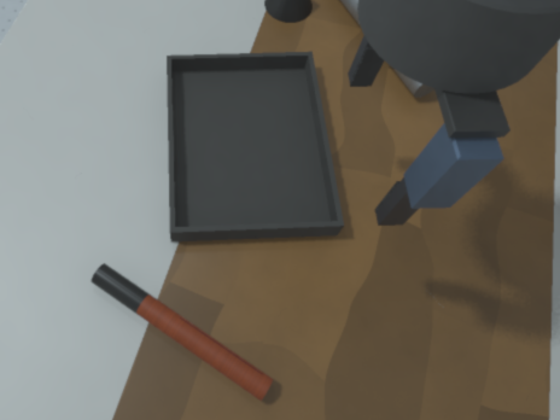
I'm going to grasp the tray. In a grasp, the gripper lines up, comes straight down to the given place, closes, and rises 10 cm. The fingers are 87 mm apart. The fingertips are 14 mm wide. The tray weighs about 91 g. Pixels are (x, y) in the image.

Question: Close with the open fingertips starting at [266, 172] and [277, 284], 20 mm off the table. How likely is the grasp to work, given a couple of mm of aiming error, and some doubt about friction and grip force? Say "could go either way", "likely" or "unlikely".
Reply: could go either way
